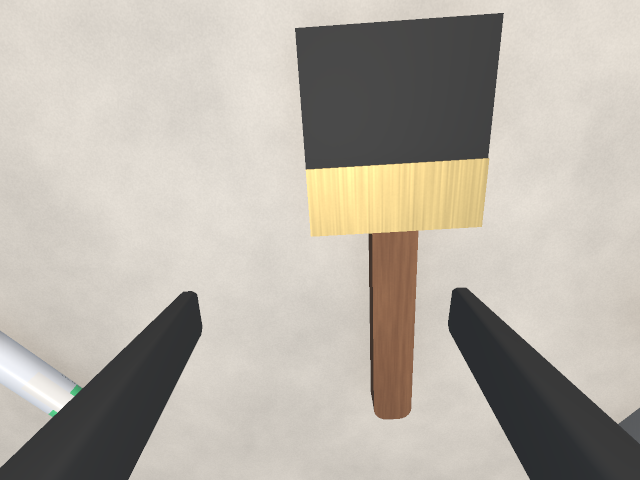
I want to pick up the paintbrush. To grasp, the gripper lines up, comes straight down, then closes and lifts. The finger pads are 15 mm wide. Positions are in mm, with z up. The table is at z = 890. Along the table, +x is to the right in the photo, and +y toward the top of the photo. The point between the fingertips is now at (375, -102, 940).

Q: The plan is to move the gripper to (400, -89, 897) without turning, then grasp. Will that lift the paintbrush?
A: Yes.
